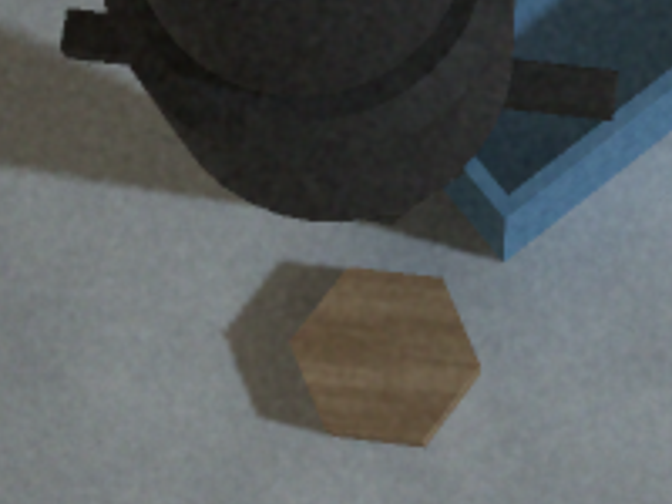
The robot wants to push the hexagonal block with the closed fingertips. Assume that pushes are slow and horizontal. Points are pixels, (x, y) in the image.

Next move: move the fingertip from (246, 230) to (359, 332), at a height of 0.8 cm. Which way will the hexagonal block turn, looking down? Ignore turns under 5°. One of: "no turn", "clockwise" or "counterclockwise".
no turn
